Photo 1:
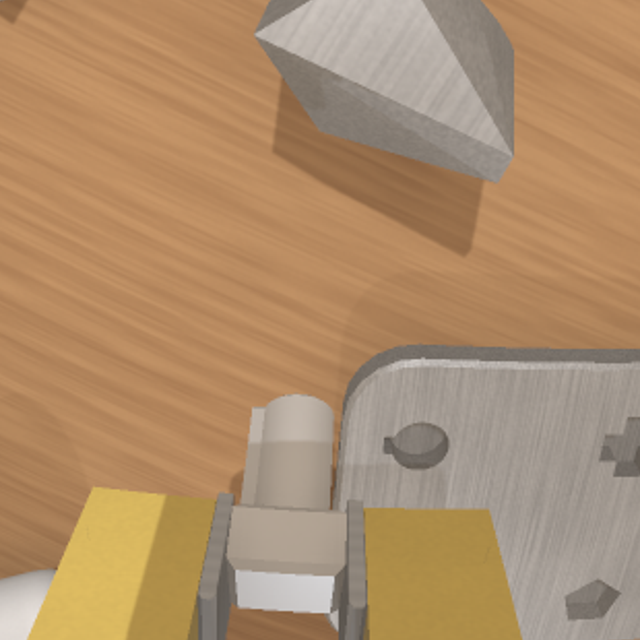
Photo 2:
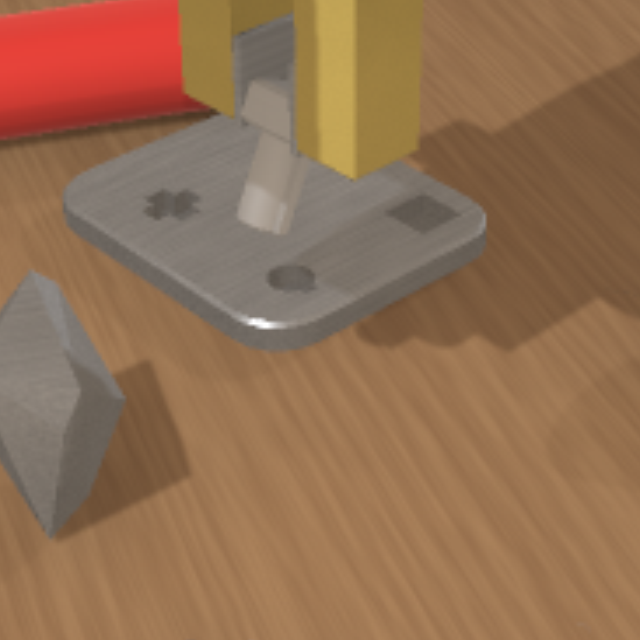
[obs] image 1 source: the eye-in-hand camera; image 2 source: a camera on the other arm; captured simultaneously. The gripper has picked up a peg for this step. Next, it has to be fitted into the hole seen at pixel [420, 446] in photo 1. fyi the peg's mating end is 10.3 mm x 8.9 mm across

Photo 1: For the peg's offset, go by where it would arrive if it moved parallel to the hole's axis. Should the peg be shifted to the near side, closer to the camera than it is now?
No
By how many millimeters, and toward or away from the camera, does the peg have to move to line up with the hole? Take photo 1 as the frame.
28.6 mm away from the camera.
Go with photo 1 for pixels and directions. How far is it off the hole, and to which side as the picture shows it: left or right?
17.3 mm to the left
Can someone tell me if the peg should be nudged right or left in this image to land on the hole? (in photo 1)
It should be nudged right.
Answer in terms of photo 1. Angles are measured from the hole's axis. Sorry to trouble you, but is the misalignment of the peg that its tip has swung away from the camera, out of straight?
No
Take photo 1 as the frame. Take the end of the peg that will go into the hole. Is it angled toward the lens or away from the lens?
Toward the lens
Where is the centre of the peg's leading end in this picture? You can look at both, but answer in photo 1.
x=299, y=411
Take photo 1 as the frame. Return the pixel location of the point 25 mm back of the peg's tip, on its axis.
x=284, y=588
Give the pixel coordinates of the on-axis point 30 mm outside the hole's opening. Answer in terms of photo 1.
x=437, y=553
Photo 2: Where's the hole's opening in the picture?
x=291, y=277
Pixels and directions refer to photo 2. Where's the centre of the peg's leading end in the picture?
x=259, y=224
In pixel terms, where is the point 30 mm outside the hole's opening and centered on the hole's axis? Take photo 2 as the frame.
x=288, y=151
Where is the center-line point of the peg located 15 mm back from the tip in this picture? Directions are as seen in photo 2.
x=283, y=146
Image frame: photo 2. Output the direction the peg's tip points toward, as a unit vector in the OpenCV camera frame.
[-0.29, 0.85, 0.45]
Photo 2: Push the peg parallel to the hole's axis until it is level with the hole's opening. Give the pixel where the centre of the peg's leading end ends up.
x=264, y=375
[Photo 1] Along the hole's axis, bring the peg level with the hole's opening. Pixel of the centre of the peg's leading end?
x=306, y=307
